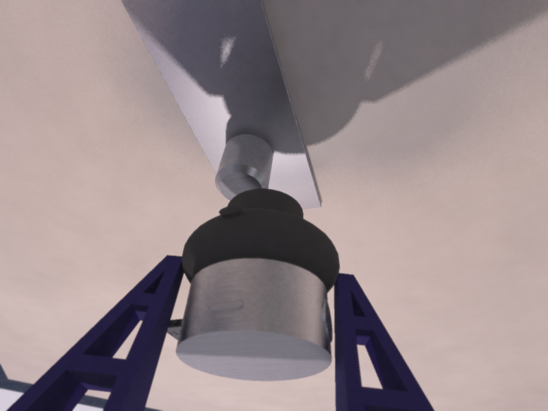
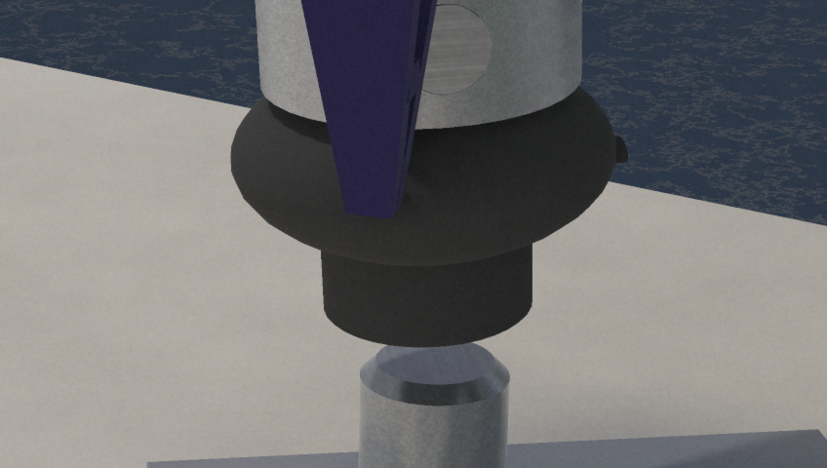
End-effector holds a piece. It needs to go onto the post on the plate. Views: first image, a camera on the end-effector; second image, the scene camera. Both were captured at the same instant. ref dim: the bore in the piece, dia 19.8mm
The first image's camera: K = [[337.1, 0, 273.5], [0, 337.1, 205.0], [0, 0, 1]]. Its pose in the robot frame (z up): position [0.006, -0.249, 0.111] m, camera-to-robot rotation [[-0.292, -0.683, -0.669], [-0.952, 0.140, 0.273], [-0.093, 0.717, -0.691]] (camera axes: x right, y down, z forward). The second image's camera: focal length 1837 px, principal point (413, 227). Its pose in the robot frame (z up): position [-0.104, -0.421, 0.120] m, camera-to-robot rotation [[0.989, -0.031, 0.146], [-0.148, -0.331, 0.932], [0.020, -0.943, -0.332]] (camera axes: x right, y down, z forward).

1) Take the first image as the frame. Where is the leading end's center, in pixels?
(264, 214)

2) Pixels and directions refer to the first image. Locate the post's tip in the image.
(240, 188)

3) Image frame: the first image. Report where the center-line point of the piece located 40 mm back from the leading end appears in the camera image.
(255, 336)

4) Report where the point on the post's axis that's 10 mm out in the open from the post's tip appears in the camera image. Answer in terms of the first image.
(235, 209)

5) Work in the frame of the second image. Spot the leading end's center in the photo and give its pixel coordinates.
(427, 303)

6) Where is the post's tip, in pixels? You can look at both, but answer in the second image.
(435, 359)

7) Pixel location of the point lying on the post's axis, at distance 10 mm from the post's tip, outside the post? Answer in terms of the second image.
(436, 287)

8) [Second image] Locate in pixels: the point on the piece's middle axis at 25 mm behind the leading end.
(421, 108)

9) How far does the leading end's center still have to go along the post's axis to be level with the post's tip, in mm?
11.9 mm

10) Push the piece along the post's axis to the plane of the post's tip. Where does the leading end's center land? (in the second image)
(425, 391)

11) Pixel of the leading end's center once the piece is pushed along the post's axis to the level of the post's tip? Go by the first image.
(268, 190)

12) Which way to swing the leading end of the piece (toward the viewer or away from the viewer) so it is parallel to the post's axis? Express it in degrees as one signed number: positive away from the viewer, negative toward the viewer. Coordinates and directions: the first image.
2

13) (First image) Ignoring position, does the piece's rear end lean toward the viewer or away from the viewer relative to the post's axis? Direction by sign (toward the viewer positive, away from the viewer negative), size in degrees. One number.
-2

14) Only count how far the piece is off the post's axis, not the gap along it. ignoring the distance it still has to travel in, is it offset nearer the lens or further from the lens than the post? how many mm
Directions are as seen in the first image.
nearer the lens, 2.0 mm

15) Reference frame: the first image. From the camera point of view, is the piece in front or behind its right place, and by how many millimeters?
In front, 2.0 mm

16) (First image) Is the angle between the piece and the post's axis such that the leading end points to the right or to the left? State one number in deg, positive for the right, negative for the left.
-3

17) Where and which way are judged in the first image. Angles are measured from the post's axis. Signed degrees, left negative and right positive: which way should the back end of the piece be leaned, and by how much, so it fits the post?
-3°
